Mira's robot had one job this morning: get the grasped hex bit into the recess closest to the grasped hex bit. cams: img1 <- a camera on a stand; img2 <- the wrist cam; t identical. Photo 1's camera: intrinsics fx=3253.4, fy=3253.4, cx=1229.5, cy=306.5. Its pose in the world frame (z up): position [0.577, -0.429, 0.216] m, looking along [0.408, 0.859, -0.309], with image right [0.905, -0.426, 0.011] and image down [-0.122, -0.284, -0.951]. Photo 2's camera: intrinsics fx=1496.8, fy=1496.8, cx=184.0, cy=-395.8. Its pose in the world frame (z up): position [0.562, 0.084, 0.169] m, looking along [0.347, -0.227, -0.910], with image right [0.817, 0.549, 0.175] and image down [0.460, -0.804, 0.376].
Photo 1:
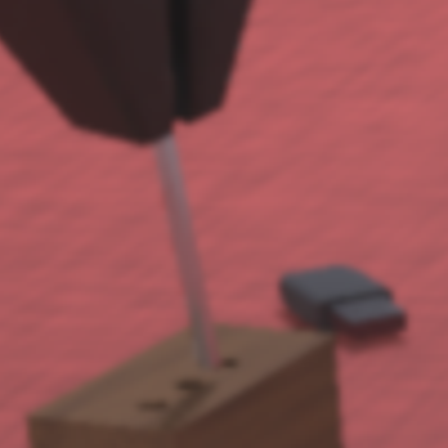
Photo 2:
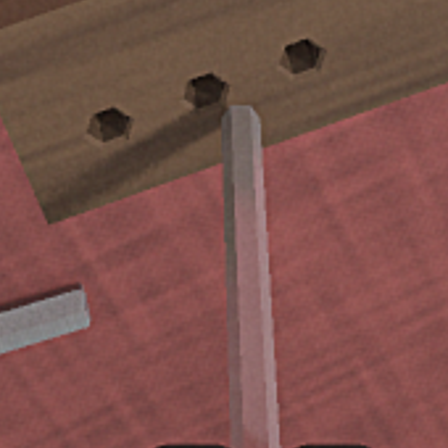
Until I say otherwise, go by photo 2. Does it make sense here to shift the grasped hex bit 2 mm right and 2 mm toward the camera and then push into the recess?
Not yet. That move goes the wrong way. Swing the grasped hex bit's back end 10 deg right, pivoting on its tip. Roll it 16 deg counterclockwise, as seen from its back end. Shift the grasped hex bit 2 mm left and 2 mm toward the camera. Then slide it straight in.
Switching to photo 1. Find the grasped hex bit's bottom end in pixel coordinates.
(209, 365)
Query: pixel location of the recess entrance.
(189, 383)
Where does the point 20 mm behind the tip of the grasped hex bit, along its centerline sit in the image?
(182, 237)
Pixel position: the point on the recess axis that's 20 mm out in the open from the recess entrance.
(176, 246)
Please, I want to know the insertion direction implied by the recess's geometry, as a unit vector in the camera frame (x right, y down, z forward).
[-0.01, 0.95, 0.31]
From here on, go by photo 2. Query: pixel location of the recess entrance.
(205, 93)
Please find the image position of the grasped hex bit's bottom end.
(240, 117)
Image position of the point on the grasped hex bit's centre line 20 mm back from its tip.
(249, 308)
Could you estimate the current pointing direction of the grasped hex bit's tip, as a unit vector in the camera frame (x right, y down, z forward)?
[0.00, -0.43, 0.90]
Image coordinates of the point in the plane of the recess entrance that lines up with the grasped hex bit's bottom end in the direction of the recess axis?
(235, 100)
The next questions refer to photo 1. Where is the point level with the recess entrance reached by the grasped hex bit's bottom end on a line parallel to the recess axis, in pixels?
(210, 379)
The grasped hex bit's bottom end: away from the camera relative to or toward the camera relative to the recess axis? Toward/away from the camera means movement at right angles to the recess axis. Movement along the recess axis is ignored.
away
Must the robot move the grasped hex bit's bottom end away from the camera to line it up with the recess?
no
